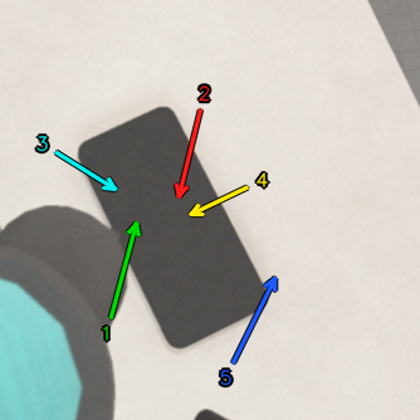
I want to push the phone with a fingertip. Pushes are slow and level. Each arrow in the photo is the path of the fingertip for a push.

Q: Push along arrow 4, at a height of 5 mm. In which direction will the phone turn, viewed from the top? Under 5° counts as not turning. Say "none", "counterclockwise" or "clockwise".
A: none
